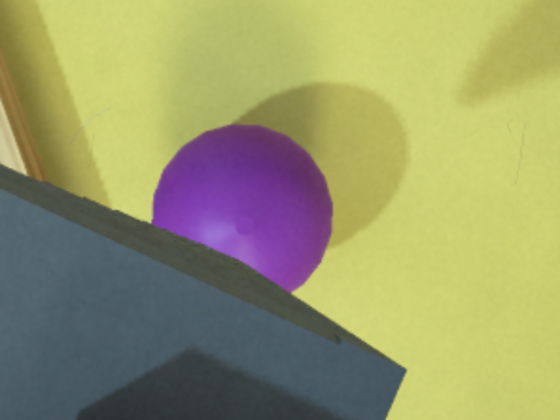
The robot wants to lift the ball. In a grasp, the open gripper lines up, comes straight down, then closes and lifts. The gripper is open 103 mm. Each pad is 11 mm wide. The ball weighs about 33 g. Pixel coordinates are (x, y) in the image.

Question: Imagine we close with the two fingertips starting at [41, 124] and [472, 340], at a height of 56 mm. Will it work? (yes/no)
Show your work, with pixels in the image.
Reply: Way in: clear.
Between the pads: nothing. They close 9 mm short of it.
Answer: no
